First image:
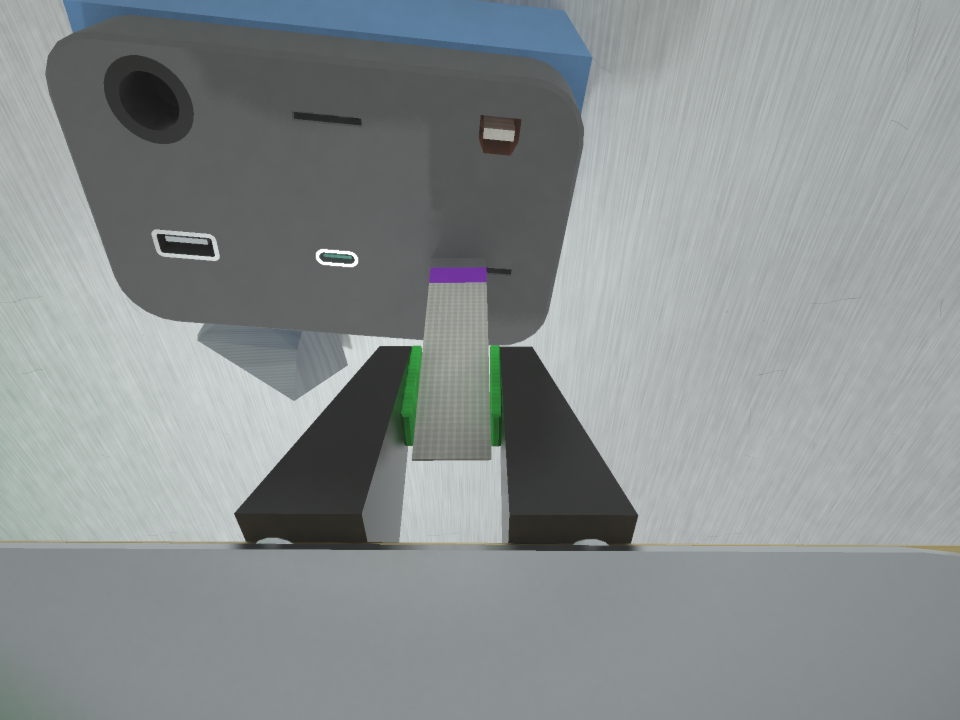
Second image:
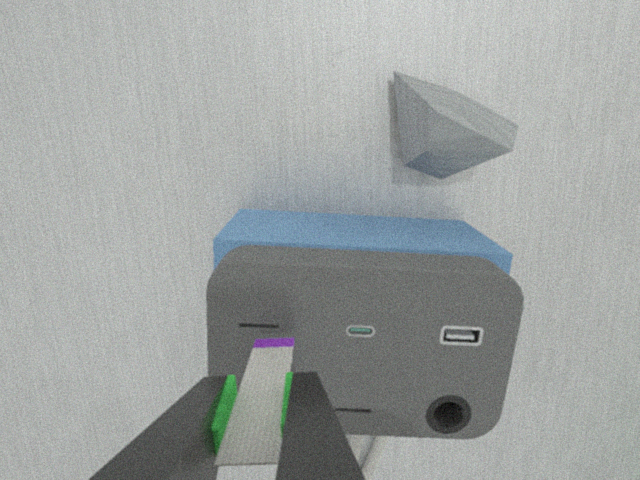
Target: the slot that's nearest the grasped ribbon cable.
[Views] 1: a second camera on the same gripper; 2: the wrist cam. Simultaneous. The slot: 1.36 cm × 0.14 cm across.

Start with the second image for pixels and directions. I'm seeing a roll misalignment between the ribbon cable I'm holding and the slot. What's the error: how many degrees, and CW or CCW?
5.8° CCW

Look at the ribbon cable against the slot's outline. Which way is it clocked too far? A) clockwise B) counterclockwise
B

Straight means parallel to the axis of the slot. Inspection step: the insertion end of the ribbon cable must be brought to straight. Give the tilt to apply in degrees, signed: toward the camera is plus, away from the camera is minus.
2.1°

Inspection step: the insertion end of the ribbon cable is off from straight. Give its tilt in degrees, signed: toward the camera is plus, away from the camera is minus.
-2.1°

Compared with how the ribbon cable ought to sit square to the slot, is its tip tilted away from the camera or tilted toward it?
Away from the camera

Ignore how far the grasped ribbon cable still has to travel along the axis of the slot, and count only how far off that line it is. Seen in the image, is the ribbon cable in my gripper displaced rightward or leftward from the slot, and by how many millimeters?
Rightward, 6.6 mm

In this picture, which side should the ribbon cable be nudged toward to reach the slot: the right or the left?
It should be nudged toward the left.

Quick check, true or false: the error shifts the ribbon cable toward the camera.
False

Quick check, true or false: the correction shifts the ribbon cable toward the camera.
True
